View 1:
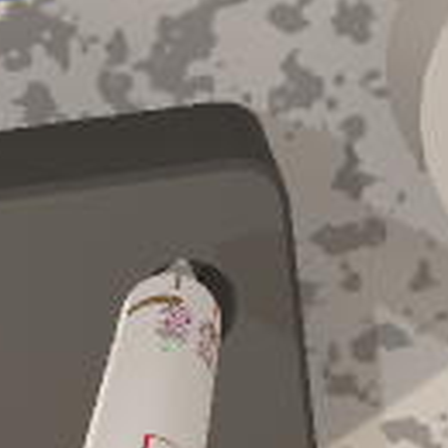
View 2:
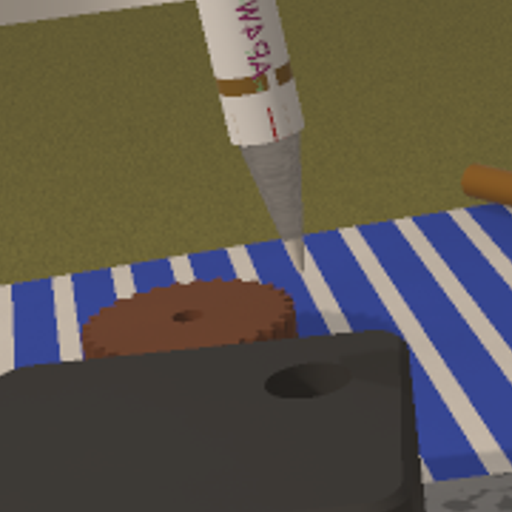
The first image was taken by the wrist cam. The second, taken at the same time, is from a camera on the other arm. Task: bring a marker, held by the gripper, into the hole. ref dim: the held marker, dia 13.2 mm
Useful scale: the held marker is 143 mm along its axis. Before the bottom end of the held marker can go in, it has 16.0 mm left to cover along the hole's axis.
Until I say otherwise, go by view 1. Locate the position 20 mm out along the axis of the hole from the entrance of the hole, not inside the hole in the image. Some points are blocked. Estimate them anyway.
(194, 349)
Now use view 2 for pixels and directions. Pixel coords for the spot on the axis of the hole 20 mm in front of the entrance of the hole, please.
(295, 273)
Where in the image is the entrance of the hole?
(308, 380)
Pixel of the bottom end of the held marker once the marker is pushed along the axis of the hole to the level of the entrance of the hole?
(310, 353)
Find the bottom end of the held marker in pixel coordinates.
(300, 270)
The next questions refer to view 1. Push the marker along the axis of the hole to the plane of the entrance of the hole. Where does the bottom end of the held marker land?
(177, 233)
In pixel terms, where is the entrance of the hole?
(187, 308)
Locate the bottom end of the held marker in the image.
(182, 262)
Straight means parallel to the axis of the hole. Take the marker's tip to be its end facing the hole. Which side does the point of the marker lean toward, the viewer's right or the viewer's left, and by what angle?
The viewer's right, 6°
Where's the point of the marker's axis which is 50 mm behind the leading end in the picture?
(158, 384)
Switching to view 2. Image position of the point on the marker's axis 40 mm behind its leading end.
(250, 59)
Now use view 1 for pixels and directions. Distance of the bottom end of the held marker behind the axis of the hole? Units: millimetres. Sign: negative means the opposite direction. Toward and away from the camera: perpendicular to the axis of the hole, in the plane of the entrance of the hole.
-12.1
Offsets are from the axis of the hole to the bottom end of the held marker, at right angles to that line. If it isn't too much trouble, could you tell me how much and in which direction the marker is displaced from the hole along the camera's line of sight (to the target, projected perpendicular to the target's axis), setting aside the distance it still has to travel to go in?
12.1 mm toward the camera
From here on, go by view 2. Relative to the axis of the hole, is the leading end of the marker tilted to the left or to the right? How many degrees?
Right, 6°
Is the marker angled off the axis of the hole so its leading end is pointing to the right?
Yes
